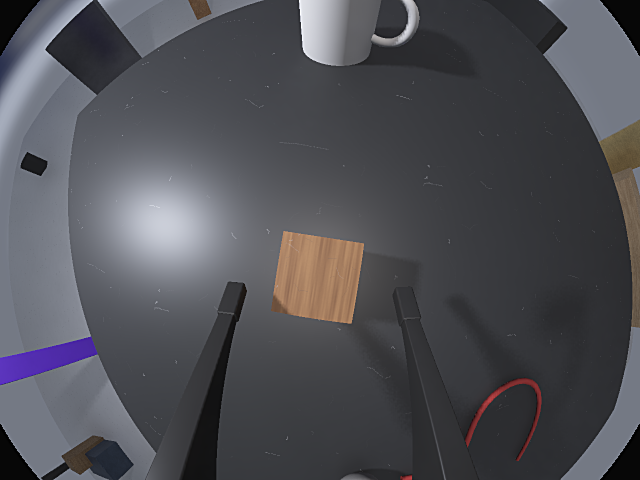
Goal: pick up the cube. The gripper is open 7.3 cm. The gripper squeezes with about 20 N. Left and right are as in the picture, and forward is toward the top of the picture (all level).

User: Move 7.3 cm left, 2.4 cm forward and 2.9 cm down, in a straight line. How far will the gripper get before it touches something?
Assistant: About 1.9 cm

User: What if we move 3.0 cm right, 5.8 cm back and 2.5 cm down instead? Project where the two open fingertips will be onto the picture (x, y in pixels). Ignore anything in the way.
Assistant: [310, 373] and [420, 368]

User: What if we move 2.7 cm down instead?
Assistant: [260, 283] and [379, 286]

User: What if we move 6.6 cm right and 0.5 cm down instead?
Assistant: [377, 286] and [487, 282]

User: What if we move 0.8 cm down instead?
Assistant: [250, 285] and [387, 289]

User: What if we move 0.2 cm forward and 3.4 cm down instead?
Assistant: [262, 279] and [377, 282]

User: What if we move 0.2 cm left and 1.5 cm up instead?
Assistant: [231, 289] and [400, 295]
